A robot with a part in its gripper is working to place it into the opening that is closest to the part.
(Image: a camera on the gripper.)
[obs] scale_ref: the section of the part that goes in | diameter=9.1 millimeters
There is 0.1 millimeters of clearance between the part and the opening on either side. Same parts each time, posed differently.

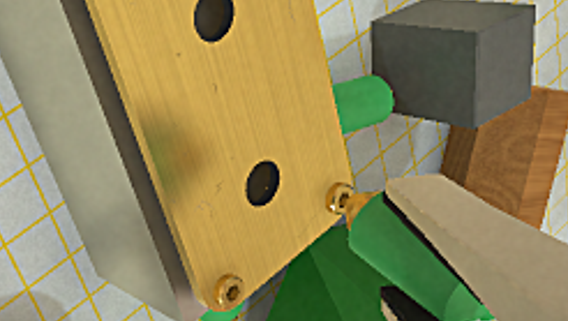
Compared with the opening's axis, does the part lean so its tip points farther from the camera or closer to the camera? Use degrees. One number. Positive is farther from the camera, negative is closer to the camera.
0.0
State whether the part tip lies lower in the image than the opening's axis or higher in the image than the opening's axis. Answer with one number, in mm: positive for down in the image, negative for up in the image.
-2
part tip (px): (353, 202)
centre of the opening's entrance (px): (262, 183)
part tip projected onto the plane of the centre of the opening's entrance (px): (272, 176)

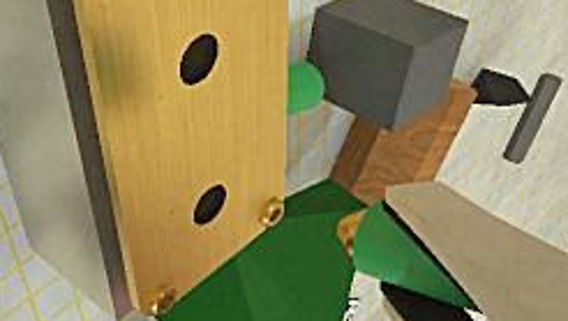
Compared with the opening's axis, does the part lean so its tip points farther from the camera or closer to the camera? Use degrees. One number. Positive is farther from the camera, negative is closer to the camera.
9.8
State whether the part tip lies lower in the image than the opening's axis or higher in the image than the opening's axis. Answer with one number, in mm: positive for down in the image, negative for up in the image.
-10
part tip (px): (343, 227)
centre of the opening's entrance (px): (209, 205)
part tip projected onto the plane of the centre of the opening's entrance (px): (230, 160)

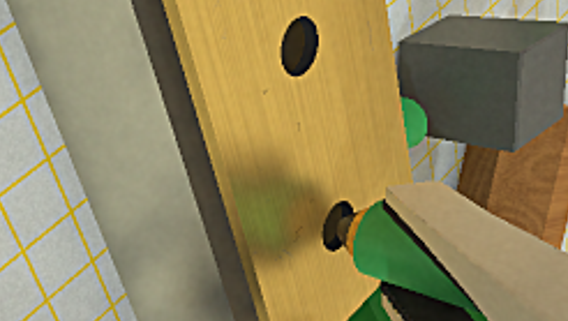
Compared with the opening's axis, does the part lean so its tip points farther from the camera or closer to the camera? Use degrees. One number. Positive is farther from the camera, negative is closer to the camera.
0.0
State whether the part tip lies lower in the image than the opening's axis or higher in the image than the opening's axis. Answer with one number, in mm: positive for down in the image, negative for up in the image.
0
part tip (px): (343, 227)
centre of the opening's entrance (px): (338, 226)
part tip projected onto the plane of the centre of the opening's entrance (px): (338, 226)

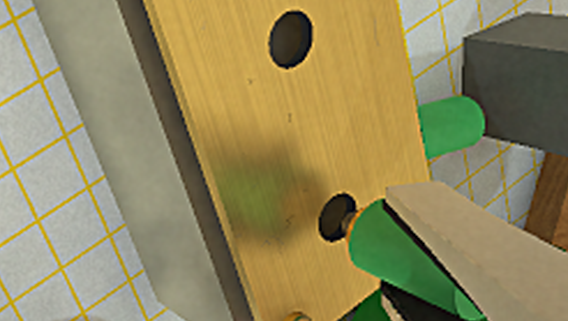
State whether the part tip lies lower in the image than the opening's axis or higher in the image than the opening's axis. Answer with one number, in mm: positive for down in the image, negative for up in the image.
0
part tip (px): (349, 222)
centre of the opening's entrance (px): (337, 217)
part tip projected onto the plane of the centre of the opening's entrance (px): (337, 217)

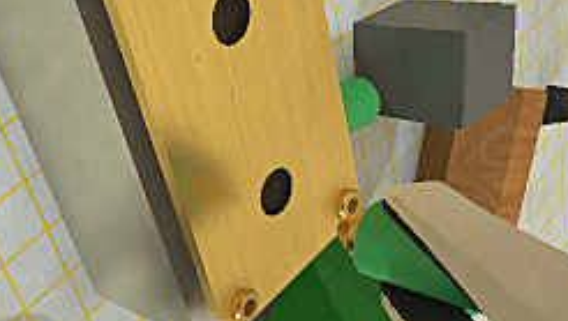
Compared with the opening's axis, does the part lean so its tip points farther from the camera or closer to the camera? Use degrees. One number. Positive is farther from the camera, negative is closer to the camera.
0.0
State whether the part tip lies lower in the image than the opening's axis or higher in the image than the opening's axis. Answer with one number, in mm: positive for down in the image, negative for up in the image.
3
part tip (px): (343, 227)
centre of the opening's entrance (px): (276, 192)
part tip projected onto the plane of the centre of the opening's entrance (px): (282, 209)
